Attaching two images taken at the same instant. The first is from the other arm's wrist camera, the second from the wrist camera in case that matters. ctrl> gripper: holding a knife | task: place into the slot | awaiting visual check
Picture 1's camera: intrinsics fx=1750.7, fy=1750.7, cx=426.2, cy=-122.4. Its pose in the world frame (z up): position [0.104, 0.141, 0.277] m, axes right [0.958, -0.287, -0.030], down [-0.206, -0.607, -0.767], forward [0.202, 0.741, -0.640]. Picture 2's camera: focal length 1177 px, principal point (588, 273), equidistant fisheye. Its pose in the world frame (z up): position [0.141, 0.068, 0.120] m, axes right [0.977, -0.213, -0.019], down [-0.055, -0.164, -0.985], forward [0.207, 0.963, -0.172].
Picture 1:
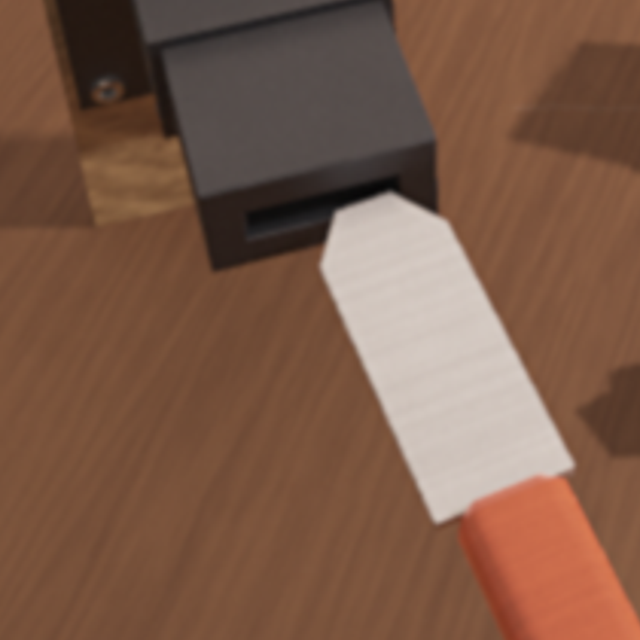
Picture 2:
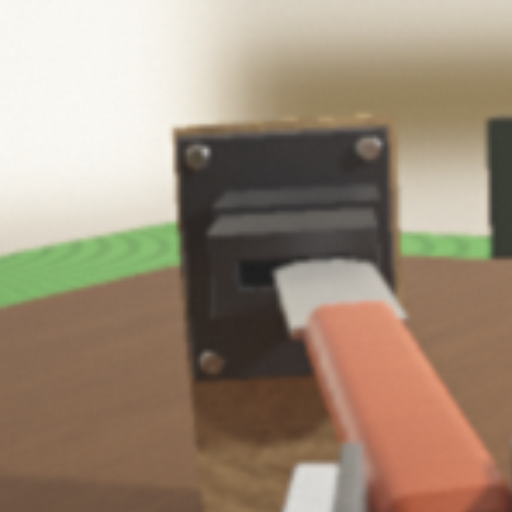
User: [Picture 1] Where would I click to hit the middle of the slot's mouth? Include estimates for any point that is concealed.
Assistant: (323, 207)
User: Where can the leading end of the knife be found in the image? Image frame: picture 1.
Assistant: (363, 204)
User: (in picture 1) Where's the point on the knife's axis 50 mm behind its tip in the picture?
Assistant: (512, 512)
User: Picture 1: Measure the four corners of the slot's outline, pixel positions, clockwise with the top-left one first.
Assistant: (244, 213), (399, 175), (400, 200), (248, 239)
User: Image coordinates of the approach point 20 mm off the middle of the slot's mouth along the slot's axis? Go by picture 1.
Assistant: (360, 317)
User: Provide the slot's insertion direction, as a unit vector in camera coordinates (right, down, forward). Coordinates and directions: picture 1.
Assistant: [-0.29, -0.61, 0.74]
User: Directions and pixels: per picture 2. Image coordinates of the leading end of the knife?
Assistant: (319, 263)
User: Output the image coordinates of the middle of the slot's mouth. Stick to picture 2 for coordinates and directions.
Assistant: (294, 272)
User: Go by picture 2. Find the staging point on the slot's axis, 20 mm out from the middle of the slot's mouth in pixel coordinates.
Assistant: (290, 290)
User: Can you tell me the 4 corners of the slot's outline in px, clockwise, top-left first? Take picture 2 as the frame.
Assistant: (237, 261), (349, 255), (350, 283), (239, 289)
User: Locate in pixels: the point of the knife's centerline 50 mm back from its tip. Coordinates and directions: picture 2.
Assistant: (351, 331)
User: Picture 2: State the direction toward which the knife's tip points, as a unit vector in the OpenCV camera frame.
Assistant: [-0.32, -0.22, 0.92]
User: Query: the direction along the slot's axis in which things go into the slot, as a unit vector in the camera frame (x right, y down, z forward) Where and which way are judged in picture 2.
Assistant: [-0.21, -0.16, 0.96]
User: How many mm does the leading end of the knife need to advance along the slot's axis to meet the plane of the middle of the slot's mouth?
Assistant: 2.9 mm
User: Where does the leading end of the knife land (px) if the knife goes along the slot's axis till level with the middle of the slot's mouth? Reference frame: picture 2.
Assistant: (319, 261)
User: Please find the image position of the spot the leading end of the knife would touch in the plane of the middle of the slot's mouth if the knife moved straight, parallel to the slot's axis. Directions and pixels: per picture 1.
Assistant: (358, 189)
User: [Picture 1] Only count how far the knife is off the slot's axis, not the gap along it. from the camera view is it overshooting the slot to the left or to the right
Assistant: to the right
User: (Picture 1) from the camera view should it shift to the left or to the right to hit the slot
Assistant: to the left
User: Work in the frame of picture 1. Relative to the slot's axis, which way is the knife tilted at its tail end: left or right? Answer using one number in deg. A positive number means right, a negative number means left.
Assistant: 6
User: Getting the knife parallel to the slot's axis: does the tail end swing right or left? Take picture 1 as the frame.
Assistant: left
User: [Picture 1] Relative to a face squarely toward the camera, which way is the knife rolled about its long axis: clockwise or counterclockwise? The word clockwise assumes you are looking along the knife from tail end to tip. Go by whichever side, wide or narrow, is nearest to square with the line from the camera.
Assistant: clockwise
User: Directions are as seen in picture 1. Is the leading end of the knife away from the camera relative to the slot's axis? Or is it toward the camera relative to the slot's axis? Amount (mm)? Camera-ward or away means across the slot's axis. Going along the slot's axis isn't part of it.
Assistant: toward, 1.2 mm
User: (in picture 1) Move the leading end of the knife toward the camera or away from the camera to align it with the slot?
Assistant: away
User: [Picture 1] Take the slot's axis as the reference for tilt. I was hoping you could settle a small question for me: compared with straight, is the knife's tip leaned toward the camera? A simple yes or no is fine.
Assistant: Yes
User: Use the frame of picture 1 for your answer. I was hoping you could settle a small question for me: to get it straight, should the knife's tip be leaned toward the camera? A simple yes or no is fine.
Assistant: No
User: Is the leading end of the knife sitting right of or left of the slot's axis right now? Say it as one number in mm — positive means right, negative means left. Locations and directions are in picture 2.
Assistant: 5.2
